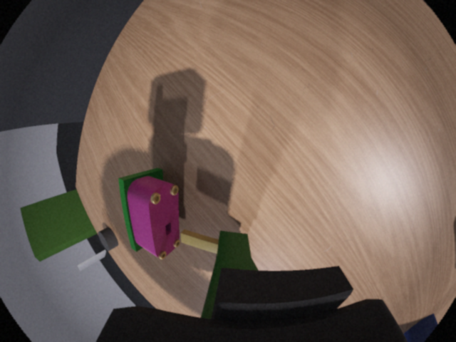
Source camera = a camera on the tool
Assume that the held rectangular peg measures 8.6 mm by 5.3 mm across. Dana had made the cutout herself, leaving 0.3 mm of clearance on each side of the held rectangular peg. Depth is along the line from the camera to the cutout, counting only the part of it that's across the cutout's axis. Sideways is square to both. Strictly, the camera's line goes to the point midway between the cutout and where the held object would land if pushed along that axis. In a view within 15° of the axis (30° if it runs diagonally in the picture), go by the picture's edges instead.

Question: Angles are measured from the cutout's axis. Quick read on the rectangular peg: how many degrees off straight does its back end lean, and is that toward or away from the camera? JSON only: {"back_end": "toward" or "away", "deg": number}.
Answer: {"back_end": "away", "deg": 5}

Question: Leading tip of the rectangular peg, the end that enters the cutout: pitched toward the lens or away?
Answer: Toward the lens

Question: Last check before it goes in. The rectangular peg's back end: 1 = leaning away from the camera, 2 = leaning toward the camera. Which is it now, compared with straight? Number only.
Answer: 1

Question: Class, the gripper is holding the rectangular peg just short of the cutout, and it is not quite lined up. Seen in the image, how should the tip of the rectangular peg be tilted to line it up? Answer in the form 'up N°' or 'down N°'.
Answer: up 5°

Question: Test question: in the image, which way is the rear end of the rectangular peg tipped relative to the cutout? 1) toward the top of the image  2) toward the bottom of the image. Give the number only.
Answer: 1

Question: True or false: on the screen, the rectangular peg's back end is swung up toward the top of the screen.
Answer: True
